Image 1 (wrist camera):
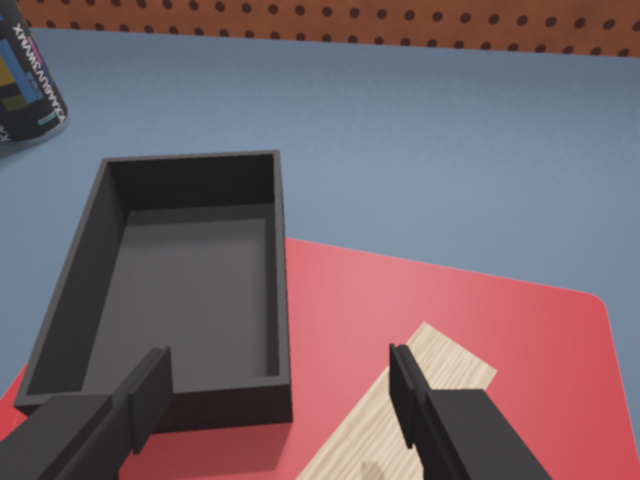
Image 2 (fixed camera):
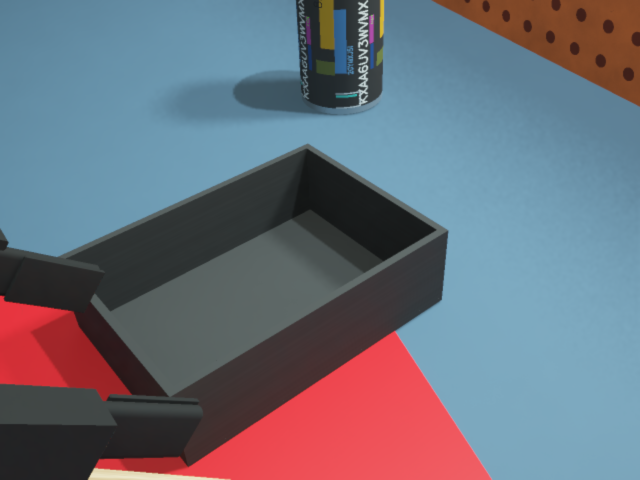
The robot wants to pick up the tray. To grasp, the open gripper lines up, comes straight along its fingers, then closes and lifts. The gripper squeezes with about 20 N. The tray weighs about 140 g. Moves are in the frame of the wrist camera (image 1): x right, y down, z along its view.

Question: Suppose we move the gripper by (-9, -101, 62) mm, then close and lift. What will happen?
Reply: The fingers miss it, and close on air.

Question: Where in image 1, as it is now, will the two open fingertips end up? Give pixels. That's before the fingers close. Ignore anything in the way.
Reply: (196, 134) and (352, 133)

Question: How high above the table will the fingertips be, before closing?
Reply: 98 mm

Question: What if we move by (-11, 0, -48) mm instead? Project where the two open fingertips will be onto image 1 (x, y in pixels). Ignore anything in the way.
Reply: (66, 427) and (374, 421)

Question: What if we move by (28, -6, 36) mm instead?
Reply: (261, 334) and (438, 332)

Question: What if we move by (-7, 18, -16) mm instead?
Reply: (134, 440) and (374, 435)

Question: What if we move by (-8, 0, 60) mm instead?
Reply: (195, 336) and (353, 333)

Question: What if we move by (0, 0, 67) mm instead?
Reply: (215, 333) and (368, 330)

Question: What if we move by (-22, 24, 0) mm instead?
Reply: (111, 437) and (327, 433)

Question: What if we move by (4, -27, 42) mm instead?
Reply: (210, 286) and (382, 284)
